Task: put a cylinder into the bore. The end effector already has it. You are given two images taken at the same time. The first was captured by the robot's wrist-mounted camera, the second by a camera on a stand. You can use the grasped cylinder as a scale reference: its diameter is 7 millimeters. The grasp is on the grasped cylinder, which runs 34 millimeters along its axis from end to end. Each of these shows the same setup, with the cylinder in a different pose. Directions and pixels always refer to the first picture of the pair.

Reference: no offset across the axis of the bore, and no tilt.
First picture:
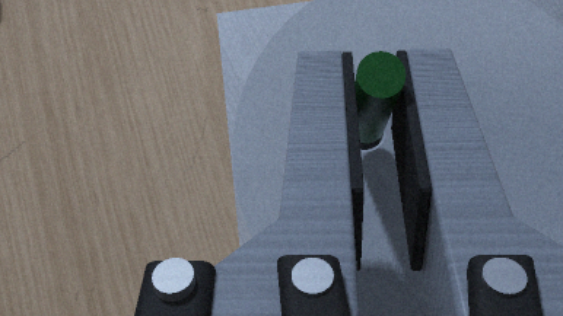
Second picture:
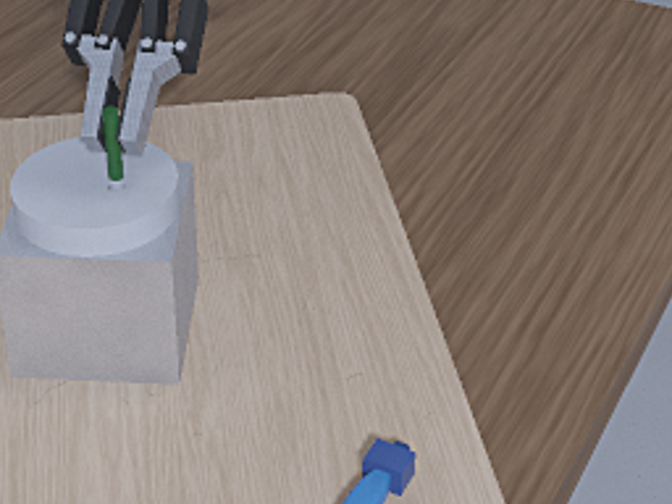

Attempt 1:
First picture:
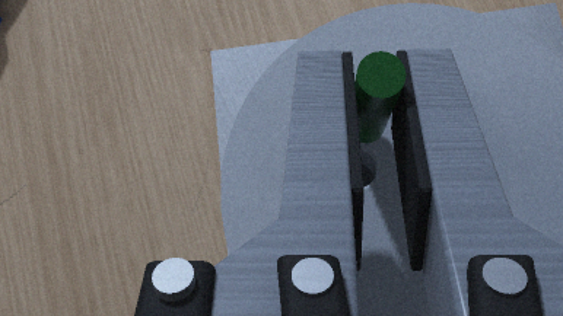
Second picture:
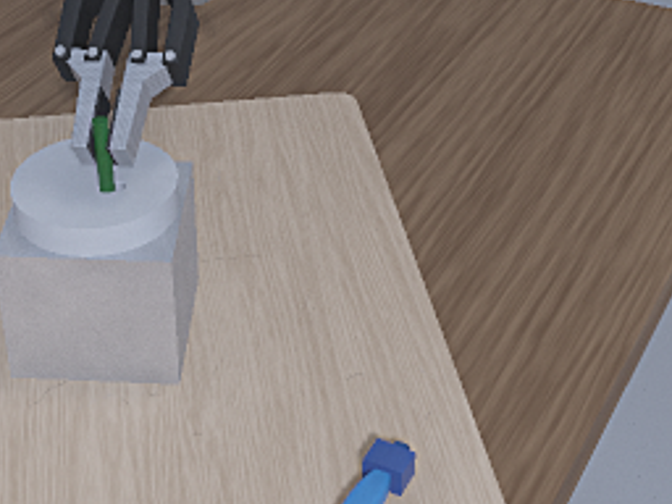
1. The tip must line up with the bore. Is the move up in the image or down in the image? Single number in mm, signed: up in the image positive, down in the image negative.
-7.5
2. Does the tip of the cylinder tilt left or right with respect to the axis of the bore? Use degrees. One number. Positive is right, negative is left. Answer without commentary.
-2
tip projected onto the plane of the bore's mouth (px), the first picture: (365, 129)

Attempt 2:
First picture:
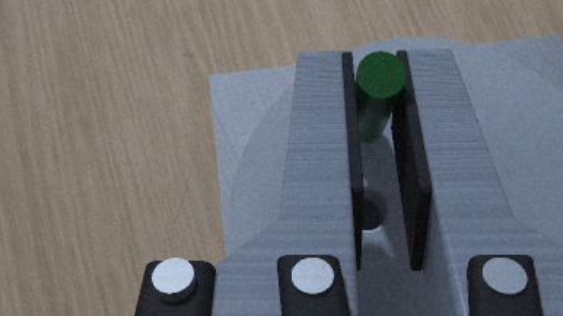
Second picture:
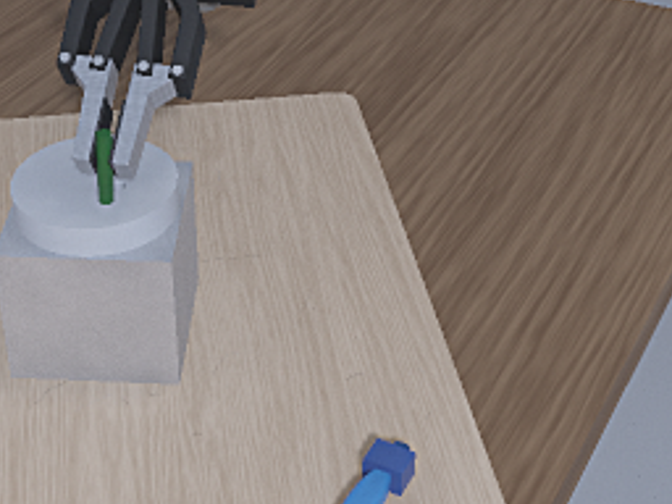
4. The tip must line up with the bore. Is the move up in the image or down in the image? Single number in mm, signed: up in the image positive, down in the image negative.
-15.4
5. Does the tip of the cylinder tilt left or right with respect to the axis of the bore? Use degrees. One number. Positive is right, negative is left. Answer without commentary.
2
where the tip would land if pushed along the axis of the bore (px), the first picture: (364, 128)

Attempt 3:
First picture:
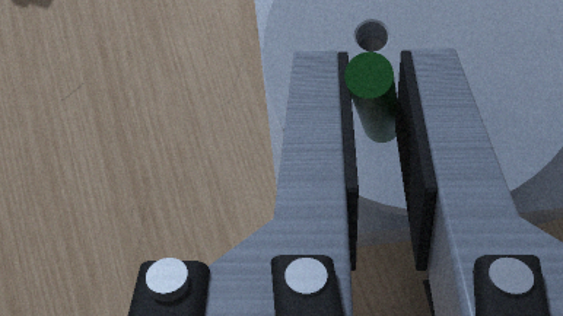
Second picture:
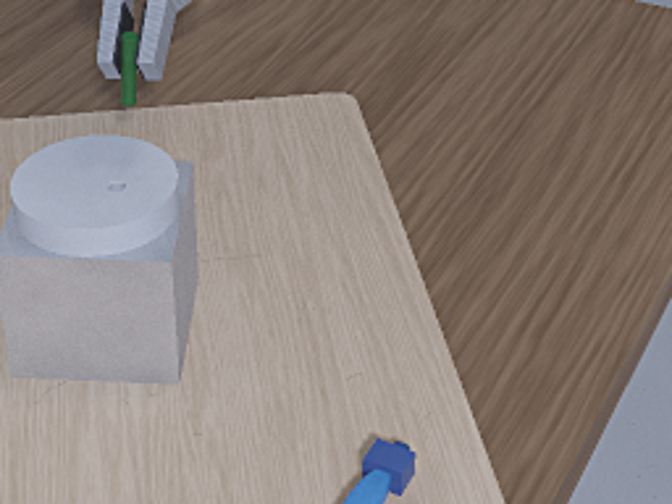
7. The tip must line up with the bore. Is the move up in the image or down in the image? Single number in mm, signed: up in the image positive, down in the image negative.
27.3
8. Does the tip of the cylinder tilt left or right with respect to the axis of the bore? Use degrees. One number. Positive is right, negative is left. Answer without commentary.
5
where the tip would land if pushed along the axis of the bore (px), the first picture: (377, 150)

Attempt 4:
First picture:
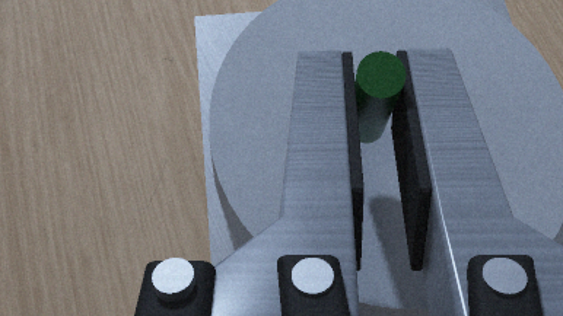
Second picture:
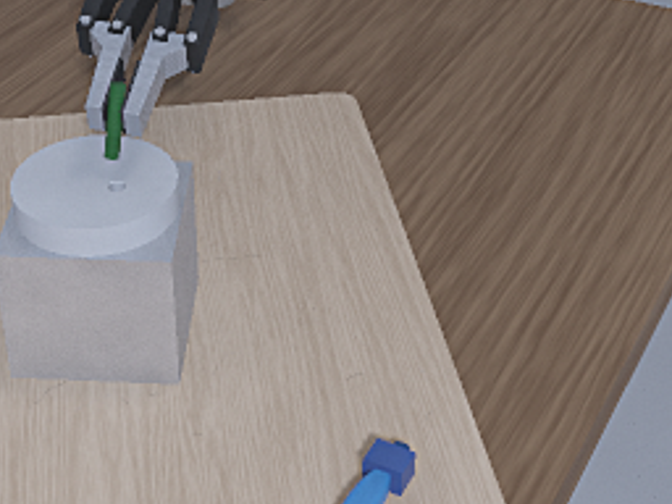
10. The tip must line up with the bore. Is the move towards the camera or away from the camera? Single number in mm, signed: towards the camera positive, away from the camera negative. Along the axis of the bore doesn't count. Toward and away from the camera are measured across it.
-7.4
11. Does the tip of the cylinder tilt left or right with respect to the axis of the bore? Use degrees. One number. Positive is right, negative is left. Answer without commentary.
1
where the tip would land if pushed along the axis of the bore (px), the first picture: (359, 144)
